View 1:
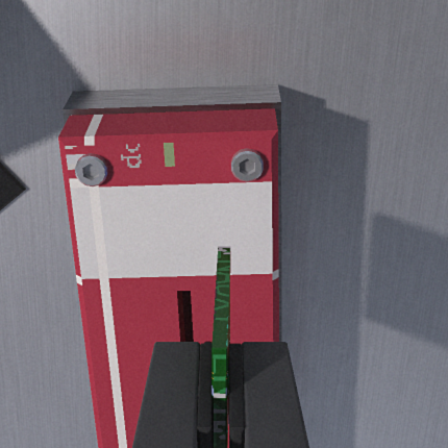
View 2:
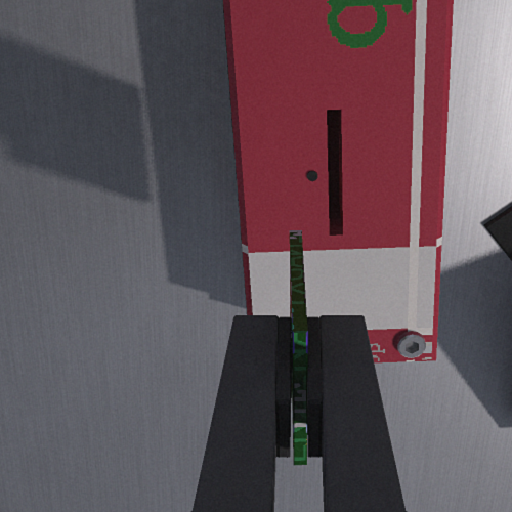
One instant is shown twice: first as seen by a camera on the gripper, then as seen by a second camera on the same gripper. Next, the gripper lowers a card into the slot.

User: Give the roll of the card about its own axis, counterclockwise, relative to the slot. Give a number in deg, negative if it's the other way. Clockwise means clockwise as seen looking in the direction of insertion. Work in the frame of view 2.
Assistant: -2

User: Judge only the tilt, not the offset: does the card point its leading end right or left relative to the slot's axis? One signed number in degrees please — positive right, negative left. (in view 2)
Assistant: -1

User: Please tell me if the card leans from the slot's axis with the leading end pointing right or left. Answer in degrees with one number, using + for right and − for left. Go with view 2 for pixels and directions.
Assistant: -1

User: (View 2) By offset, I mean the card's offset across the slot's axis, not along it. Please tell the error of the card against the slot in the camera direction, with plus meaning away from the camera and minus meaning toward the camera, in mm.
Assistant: +16 mm
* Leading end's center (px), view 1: [224, 308]
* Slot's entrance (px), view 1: [187, 345]
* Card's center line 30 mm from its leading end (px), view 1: [219, 412]
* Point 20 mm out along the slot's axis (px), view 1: [182, 406]
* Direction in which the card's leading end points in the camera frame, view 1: [0.02, -0.48, 0.88]
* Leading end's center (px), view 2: [295, 291]
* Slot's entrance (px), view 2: [335, 174]
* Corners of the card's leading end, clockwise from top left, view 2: [289, 230], [301, 229], [301, 348], [290, 348]
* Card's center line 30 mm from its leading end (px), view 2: [299, 393]
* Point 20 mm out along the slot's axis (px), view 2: [340, 222]
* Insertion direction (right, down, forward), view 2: [-0.01, -0.48, 0.88]
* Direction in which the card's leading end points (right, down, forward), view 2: [-0.02, -0.48, 0.88]
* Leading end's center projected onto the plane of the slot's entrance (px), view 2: [295, 254]
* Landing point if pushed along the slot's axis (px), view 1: [224, 271]
